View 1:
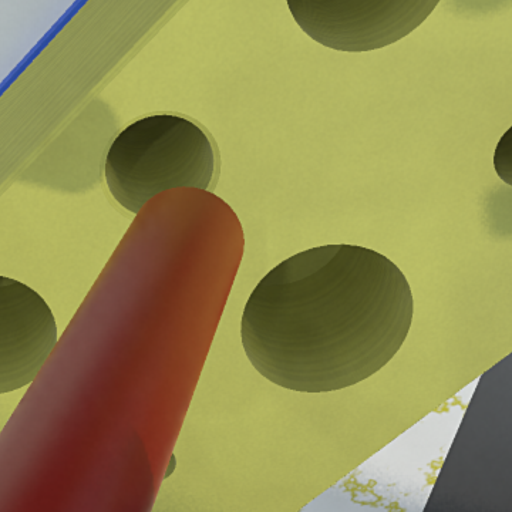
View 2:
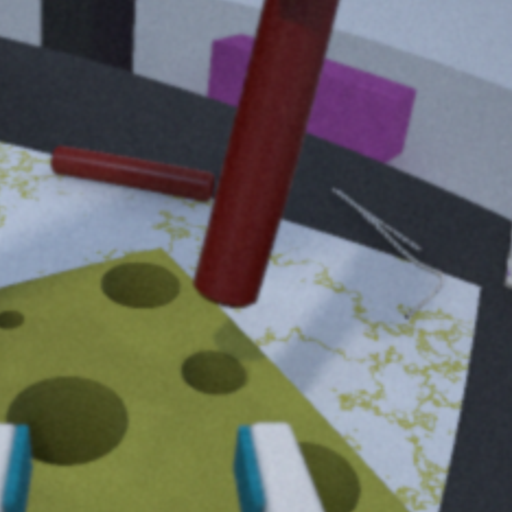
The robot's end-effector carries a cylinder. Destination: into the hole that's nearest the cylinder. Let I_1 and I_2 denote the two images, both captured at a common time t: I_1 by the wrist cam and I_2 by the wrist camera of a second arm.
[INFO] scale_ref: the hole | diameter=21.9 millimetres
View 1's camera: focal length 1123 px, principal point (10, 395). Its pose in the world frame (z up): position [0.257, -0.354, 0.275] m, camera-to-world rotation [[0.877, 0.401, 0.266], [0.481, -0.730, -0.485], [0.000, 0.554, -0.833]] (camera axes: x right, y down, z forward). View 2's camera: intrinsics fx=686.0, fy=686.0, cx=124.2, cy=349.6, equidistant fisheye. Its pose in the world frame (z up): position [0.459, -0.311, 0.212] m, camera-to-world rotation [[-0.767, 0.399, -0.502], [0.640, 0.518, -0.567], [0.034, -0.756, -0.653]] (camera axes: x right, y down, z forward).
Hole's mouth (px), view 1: (159, 169)
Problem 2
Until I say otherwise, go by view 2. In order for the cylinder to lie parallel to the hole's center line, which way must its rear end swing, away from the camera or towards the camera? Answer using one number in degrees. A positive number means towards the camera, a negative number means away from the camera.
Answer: 17
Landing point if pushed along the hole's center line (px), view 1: (168, 171)
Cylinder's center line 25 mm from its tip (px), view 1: (161, 292)
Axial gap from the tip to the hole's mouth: 30.5 mm
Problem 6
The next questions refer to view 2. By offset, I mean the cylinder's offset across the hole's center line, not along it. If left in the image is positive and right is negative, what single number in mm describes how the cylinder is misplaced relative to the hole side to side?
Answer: +0.7 mm
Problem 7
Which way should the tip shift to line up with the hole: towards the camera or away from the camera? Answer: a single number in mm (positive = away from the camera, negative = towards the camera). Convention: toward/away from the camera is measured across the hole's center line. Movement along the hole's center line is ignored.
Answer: 1.7
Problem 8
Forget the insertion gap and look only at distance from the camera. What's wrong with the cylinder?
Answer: Too close to the camera.
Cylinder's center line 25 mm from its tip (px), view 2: (245, 218)
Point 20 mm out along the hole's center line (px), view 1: (171, 211)
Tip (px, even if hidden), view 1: (188, 237)
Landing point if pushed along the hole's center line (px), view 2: (211, 372)
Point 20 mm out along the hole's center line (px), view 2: (222, 321)
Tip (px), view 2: (223, 297)
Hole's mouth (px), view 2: (214, 369)
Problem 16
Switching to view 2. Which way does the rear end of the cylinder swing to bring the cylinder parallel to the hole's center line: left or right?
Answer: Left
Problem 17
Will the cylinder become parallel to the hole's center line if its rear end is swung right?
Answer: No
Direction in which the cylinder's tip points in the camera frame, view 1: [0.30, -0.47, 0.83]
